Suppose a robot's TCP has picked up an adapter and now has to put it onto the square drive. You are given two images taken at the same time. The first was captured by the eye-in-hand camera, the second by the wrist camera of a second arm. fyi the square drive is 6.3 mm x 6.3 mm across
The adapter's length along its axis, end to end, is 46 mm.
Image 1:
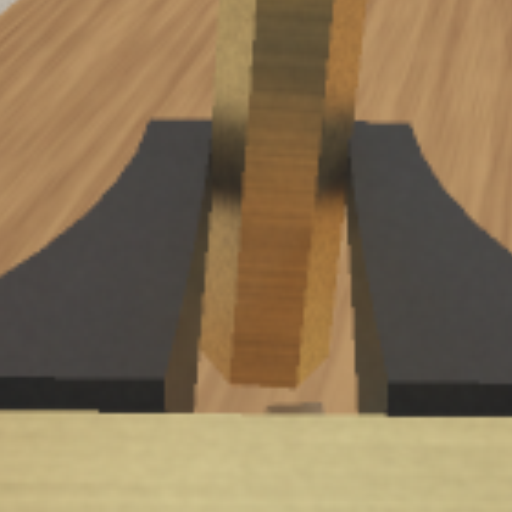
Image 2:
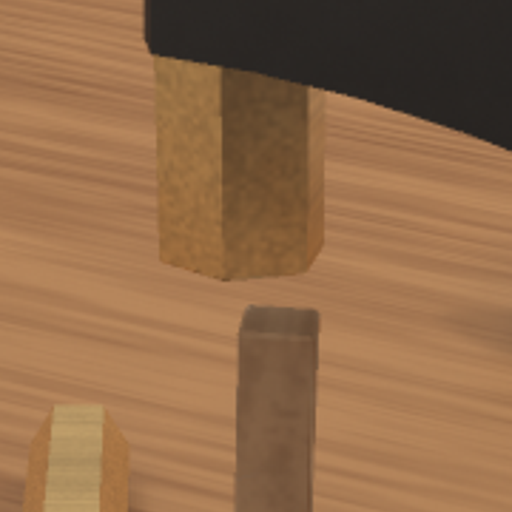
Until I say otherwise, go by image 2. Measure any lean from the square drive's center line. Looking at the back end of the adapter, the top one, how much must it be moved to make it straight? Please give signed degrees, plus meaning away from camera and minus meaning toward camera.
-4°
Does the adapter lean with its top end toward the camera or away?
away
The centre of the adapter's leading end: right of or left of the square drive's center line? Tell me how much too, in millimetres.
Left, 3.1 mm
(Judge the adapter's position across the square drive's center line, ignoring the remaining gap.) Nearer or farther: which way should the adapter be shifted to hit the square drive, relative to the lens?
Farther
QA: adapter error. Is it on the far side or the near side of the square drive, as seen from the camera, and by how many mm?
Near side, 3.1 mm
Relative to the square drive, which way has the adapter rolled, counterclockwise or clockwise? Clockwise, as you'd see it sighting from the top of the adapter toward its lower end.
Clockwise
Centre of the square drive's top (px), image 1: x=297, y=420
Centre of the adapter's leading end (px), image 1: x=263, y=355
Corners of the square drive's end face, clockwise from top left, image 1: x=264, y=403, x=322, y=399, x=331, y=437, x=271, y=441
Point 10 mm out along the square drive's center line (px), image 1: x=299, y=343
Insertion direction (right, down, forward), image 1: [-0.01, 0.89, 0.46]
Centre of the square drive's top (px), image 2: x=279, y=320
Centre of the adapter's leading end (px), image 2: x=242, y=256
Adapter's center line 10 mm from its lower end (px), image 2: x=241, y=131
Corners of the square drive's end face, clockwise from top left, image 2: x=245, y=302, x=320, y=308, x=314, y=338, x=237, y=332
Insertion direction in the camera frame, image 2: [-0.07, 0.86, 0.51]
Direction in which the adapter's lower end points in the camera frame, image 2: [-0.04, 0.89, 0.46]
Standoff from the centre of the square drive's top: 6.7 mm
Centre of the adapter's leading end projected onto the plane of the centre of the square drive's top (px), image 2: x=241, y=333
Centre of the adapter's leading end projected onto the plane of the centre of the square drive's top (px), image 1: x=263, y=405
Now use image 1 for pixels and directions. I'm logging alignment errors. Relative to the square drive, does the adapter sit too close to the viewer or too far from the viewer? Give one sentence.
It sits too far from the viewer.
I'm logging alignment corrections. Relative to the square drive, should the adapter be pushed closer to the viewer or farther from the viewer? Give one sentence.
It should be pushed closer to the viewer.
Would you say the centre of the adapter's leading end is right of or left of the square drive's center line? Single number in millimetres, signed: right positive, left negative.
-3.7
